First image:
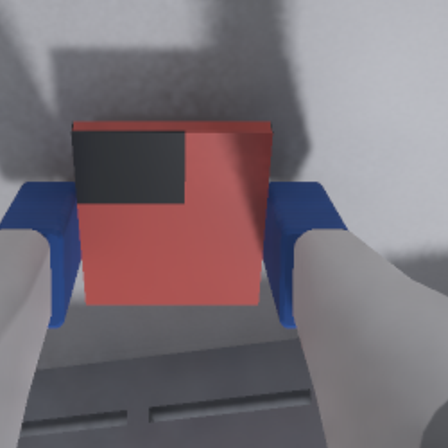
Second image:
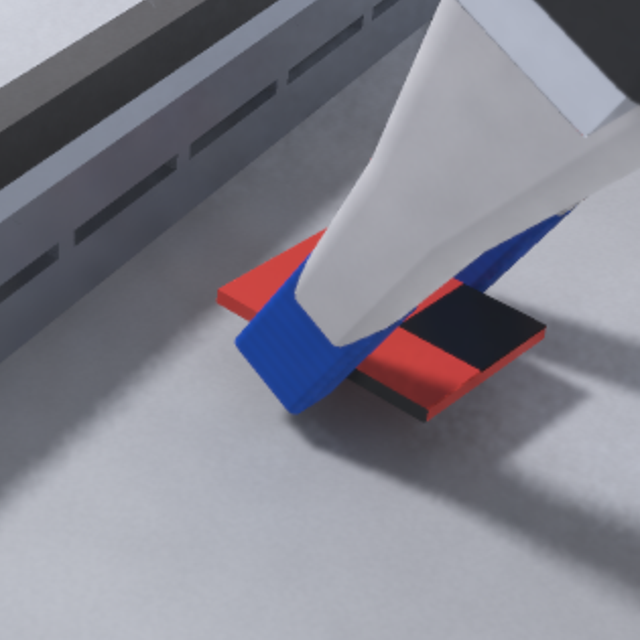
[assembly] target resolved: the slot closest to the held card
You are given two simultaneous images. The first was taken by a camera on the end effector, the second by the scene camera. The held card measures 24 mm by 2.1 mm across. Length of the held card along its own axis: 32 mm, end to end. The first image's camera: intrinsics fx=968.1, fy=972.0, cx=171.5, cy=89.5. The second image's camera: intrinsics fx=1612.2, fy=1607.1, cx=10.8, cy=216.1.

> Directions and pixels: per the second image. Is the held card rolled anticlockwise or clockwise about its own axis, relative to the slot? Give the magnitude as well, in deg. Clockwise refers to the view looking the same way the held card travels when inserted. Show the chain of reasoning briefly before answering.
Across its leading end, its midline runs from (277, 266) to (279, 253)
Matched to the slot, that would run from (277, 266) to (279, 253)
So it's rolled about 0°
=> 0°

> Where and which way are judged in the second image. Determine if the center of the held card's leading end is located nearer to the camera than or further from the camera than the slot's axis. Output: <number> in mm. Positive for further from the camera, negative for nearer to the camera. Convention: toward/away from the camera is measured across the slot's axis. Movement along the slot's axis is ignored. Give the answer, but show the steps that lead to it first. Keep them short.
The second image: leading end at (278, 259), slot at (127, 198)
The first image: leading end at (172, 300), slot at (229, 405)
Let g be the gap along the axis, d the offset away from the second image's camera, and s the offset downward in the second image
s ≈ 0.3 mm
In the second image it looks 21.1 mm out along the axis: 0.89 g + 0.45 d = 21.1
In the first image it looks -3.9 mm across the axis (right is positive): -0.68 d + 0.73 s = -3.9
Solving: g = 20.6 mm, d = 6.1 mm
=> 6.1

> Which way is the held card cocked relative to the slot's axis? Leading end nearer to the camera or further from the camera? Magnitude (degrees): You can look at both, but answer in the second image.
Further, 9°

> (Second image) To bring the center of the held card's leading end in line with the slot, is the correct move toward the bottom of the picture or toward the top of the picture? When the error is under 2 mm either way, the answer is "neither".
neither
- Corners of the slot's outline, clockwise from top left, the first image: (149, 407), (310, 388), (312, 404), (148, 422)
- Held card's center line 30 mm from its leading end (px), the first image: (172, 138)
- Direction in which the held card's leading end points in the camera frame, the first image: [0.00, 0.78, 0.62]
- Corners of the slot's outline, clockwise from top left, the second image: (74, 230), (177, 153), (176, 169), (73, 247)
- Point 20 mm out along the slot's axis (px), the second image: (258, 250)
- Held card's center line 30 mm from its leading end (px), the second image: (473, 365)
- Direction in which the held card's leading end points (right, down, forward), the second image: [-0.66, -0.40, 0.63]
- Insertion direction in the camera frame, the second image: [-0.79, -0.33, 0.51]
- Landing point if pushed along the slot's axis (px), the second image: (145, 207)
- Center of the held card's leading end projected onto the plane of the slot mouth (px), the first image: (197, 387)

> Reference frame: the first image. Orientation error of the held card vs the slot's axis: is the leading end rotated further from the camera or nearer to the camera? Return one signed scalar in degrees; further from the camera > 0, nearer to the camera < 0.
3
